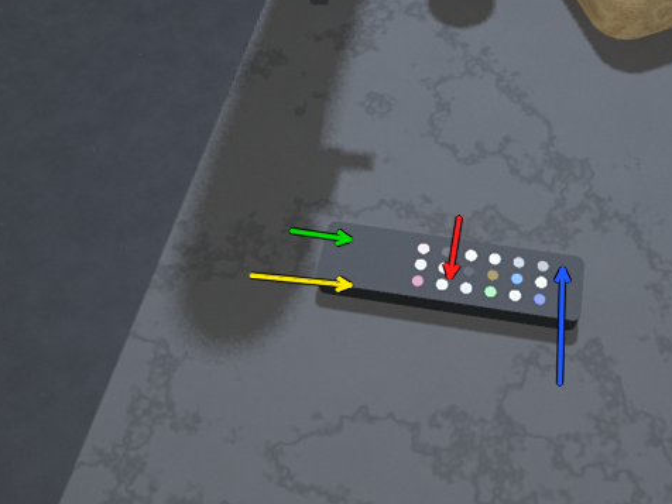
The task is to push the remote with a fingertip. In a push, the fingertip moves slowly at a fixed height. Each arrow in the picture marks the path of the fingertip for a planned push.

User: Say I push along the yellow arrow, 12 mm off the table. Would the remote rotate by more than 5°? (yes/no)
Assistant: no
